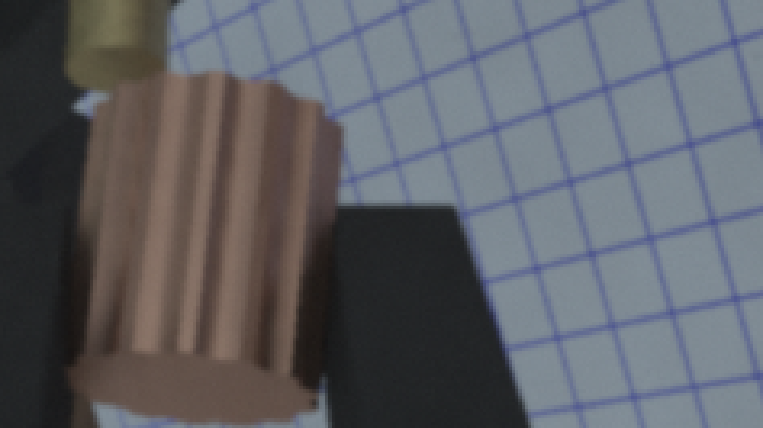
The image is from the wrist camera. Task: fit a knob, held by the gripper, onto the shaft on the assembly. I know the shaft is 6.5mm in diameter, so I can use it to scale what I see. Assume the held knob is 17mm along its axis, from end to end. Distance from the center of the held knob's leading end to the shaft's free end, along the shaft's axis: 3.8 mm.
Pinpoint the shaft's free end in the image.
[117, 71]
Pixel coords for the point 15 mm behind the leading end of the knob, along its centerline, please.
[193, 355]
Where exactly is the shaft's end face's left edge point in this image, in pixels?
[65, 69]
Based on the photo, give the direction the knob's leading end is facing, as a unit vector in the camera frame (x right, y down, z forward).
[0.11, -0.96, 0.25]
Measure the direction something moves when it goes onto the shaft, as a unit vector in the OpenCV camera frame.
[0.02, -0.96, 0.29]
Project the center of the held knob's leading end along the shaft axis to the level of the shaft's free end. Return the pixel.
[220, 73]
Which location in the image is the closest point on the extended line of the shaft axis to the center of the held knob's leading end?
[114, 126]
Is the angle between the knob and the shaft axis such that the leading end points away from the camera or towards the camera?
towards
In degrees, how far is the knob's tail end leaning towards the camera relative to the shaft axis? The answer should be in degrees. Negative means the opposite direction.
-2.5
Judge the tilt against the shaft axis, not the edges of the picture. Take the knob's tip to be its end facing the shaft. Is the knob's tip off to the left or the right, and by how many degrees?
The right, 5.0°
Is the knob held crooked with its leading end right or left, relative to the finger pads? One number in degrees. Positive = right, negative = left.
6.3
